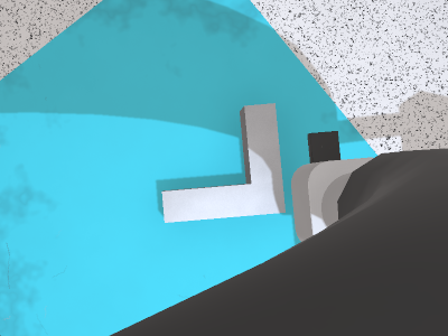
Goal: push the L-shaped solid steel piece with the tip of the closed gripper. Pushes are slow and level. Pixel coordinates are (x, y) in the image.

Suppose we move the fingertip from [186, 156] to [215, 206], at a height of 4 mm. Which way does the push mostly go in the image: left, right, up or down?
down

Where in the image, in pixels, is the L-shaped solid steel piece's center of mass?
[237, 178]

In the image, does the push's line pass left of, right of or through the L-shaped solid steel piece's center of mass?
Left of it

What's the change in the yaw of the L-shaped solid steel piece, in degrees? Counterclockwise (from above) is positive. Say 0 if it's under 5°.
28
